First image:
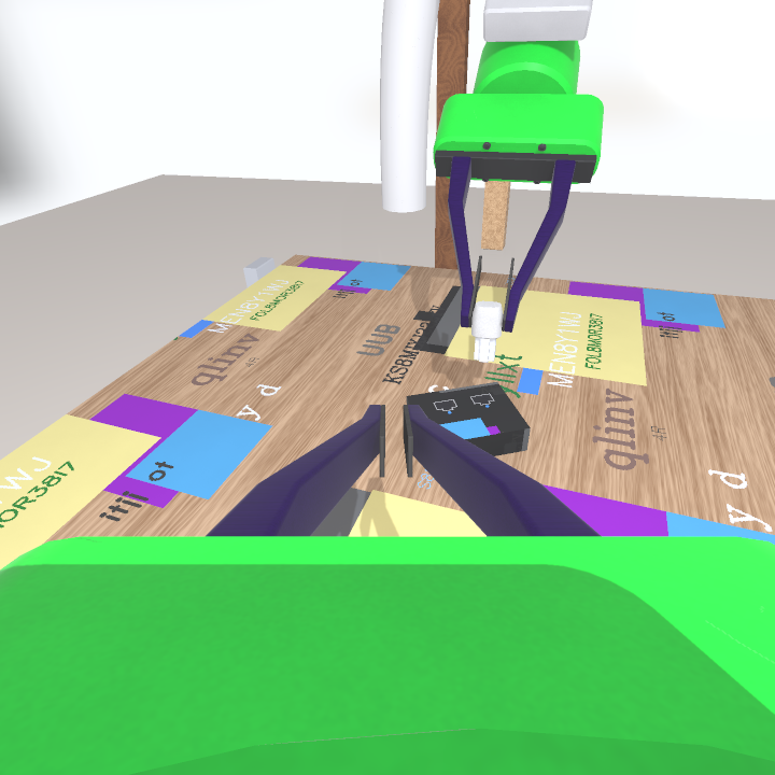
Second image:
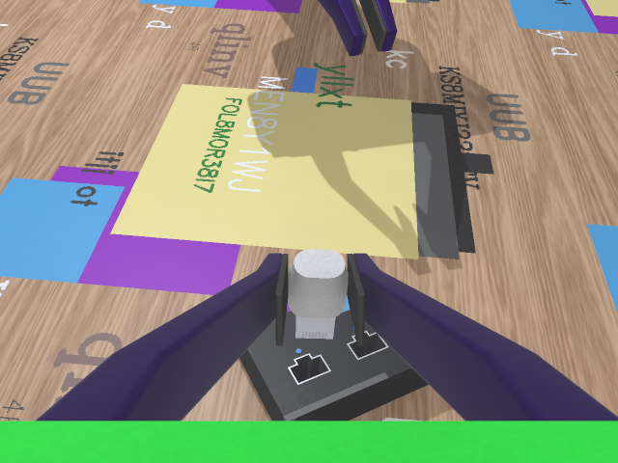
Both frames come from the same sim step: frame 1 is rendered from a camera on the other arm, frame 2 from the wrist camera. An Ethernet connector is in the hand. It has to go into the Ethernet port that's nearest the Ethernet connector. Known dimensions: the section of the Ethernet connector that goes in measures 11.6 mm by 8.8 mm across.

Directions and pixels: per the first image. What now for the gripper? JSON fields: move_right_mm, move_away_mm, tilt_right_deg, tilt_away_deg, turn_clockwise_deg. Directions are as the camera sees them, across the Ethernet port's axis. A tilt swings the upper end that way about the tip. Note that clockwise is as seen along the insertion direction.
{"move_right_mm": 0.5, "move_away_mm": -4.0, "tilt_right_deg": 0, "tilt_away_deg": -6, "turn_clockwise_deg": -27}
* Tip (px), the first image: (484, 358)
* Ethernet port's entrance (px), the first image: (482, 398)
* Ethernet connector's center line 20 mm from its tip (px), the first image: (486, 326)
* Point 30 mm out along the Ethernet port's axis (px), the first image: (485, 356)
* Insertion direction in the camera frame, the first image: [0.04, 0.82, 0.57]
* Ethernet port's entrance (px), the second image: (309, 369)
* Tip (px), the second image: (314, 329)
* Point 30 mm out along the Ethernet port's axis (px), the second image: (312, 312)
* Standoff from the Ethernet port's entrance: 26.4 mm
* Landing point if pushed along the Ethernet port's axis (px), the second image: (311, 378)
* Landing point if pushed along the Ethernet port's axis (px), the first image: (481, 394)

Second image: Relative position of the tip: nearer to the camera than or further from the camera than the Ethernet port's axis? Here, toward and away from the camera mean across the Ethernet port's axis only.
Nearer

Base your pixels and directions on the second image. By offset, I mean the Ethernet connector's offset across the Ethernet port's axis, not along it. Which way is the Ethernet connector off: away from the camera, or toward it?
toward
